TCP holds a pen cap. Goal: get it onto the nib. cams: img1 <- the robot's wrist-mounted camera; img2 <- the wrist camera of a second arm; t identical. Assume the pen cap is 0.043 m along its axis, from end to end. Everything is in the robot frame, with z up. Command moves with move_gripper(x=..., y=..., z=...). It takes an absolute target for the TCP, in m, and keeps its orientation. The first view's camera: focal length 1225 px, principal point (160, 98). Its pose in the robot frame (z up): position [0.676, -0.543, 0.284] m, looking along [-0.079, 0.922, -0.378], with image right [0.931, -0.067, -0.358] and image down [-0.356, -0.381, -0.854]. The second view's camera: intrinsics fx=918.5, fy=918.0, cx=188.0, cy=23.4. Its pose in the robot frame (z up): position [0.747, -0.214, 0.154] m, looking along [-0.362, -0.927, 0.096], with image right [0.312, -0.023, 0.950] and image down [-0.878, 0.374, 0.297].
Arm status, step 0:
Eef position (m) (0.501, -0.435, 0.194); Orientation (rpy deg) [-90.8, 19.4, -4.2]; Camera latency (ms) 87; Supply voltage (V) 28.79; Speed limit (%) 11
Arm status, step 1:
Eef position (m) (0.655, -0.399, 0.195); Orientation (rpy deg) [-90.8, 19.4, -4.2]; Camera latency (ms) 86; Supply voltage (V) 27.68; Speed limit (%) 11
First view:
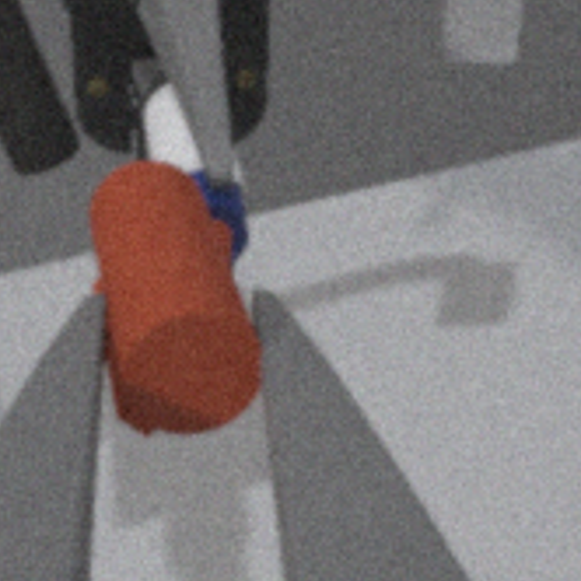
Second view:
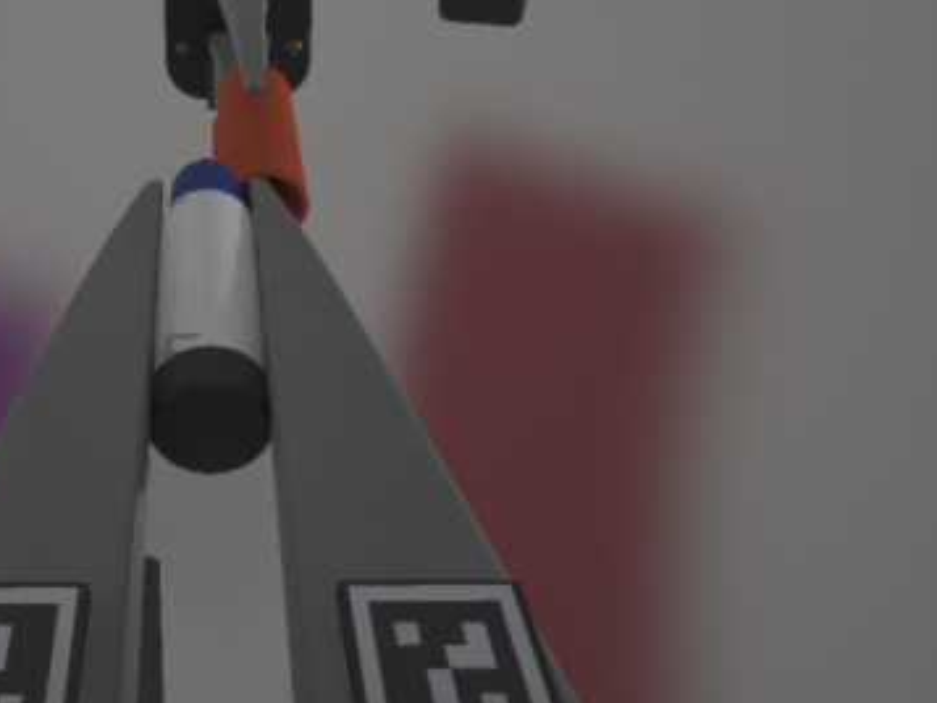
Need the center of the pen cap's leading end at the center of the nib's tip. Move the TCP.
move_gripper(x=0.662, y=-0.396, z=0.180)
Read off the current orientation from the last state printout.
[-90.8, 19.4, -4.2]
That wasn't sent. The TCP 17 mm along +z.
move_gripper(x=0.655, y=-0.399, z=0.212)
